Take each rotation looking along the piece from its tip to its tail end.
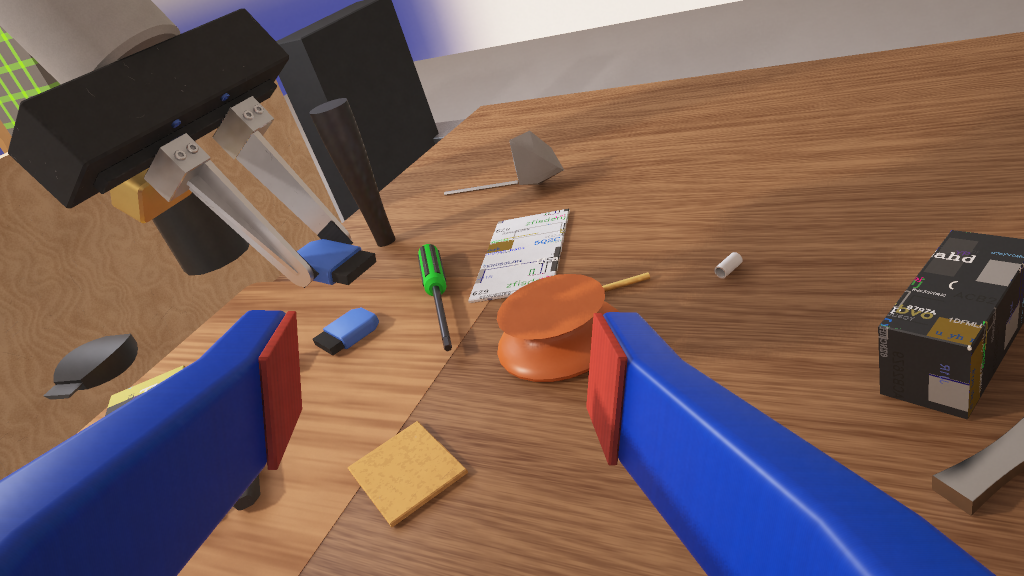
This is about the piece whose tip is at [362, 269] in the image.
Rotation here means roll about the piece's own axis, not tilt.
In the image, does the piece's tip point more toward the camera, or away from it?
toward
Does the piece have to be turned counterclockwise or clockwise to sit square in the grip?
counterclockwise
